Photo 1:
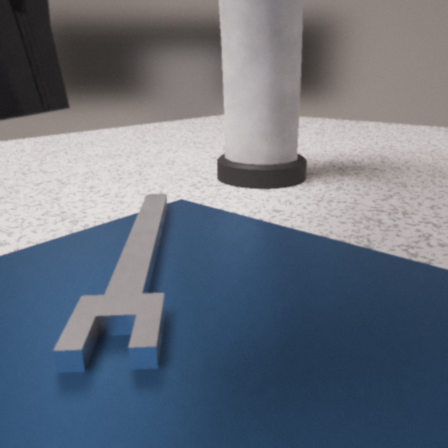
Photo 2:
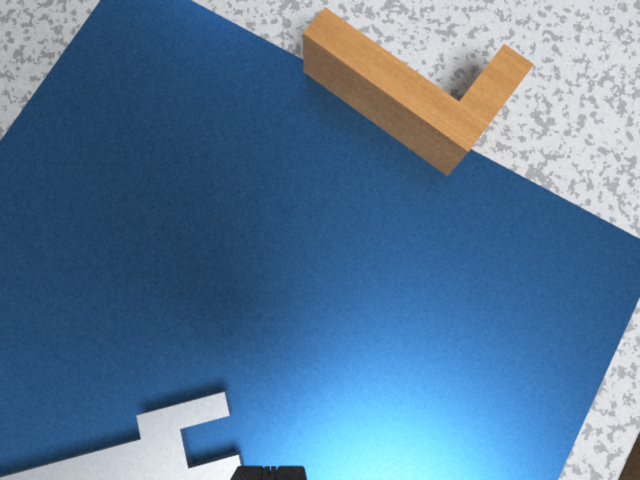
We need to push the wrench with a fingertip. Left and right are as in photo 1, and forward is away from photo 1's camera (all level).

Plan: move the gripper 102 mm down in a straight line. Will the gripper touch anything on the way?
Yes
